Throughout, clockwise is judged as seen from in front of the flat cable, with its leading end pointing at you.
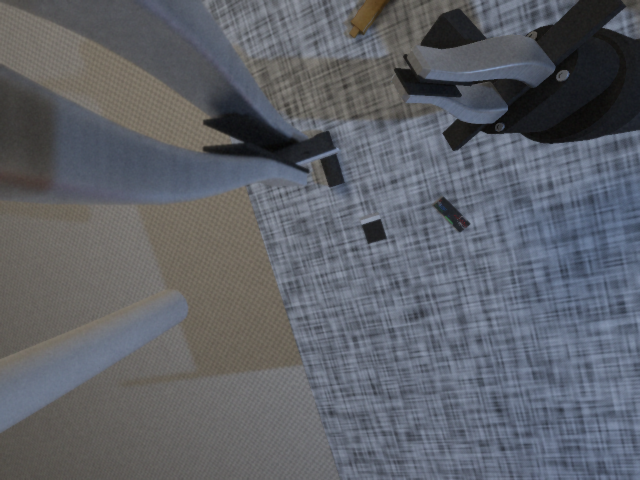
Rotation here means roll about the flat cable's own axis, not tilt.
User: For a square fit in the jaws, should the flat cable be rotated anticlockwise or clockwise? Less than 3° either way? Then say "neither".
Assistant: Anticlockwise

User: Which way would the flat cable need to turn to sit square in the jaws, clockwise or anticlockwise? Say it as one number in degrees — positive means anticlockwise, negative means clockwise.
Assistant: 17.3
